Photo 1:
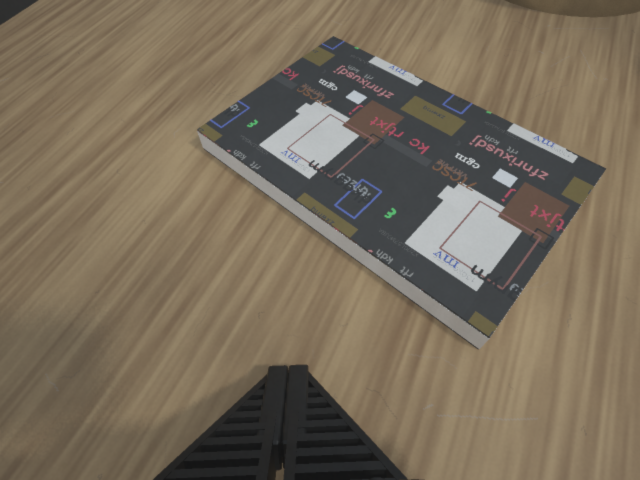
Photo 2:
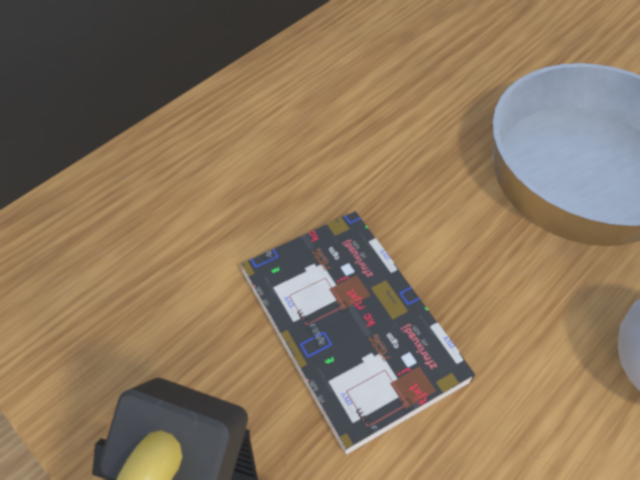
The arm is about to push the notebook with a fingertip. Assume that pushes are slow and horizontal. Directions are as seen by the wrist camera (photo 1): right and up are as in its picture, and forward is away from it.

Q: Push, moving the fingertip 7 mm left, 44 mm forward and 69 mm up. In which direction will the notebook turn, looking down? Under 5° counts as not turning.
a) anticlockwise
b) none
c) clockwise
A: c

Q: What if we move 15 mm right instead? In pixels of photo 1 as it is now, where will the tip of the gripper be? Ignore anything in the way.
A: [341, 376]

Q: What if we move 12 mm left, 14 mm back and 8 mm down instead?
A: [237, 427]
